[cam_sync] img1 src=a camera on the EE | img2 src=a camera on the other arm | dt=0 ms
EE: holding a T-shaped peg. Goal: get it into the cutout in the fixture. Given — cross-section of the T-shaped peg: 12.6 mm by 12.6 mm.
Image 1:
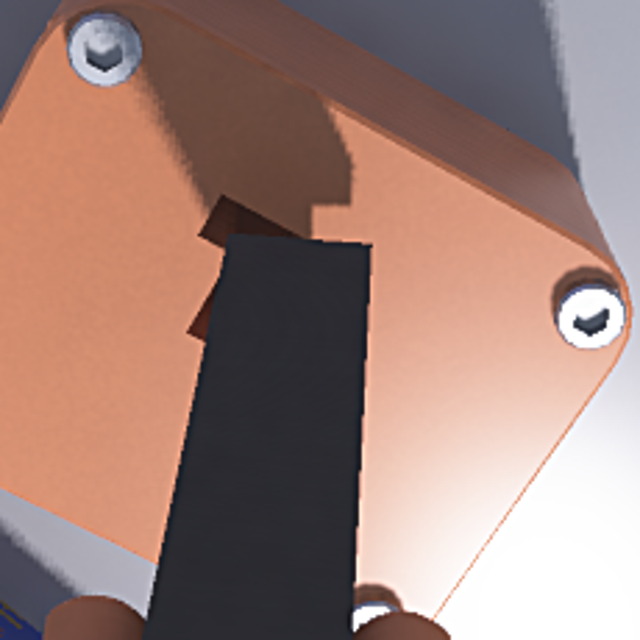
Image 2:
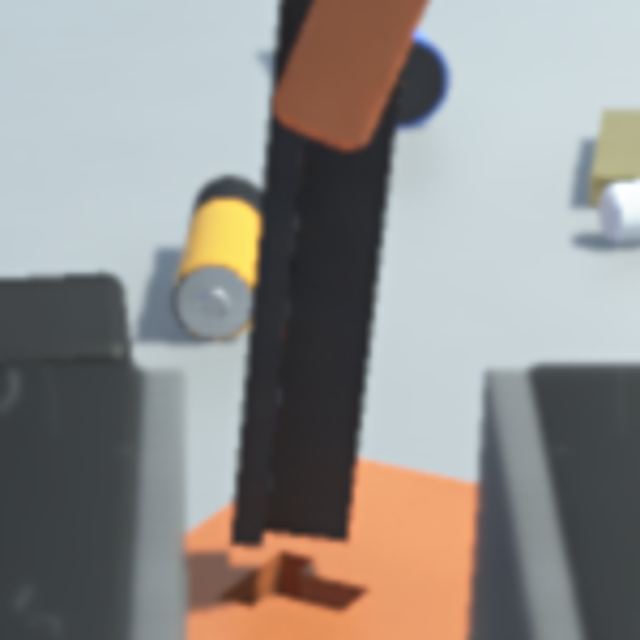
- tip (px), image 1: [296, 300]
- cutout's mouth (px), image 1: [250, 289]
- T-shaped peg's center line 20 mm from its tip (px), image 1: [281, 420]
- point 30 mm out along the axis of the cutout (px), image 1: [240, 432]
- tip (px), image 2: [292, 525]
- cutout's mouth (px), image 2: [302, 587]
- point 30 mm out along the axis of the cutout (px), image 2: [295, 328]
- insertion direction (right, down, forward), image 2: [0.04, 0.92, 0.39]
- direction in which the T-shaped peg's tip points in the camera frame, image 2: [-0.08, 0.89, 0.45]
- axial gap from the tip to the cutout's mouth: 5.4 mm
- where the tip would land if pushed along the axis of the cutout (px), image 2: [293, 569]
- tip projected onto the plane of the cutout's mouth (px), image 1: [296, 278]

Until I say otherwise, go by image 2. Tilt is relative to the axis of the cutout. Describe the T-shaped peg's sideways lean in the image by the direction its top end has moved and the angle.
Right, 6.6°

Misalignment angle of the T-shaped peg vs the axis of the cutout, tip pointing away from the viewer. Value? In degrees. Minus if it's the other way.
3.5

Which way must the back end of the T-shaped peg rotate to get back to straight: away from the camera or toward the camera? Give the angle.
Away from the camera, 3.5°

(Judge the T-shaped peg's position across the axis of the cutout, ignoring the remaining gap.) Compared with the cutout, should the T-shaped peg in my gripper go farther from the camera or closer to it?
It should go closer to the camera.

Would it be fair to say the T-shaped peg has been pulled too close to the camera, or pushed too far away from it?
pushed

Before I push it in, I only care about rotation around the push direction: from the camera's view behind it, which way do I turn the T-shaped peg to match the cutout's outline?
Clockwise

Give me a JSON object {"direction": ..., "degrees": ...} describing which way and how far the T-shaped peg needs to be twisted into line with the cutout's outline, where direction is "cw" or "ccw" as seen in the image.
{"direction": "cw", "degrees": 26.5}

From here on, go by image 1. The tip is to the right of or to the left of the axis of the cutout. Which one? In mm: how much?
right, 4.2 mm

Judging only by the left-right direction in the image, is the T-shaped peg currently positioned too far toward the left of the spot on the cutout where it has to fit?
No
